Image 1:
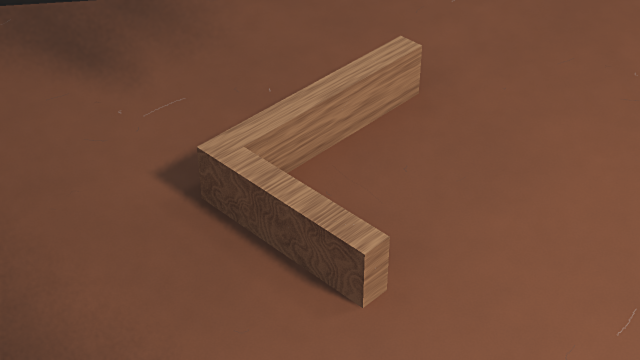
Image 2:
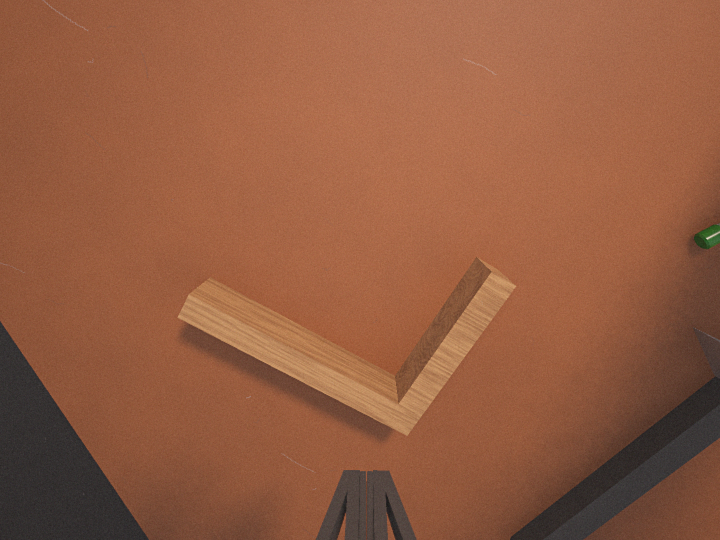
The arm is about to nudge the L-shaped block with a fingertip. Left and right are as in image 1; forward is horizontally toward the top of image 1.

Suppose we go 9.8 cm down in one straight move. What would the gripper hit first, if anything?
Nothing
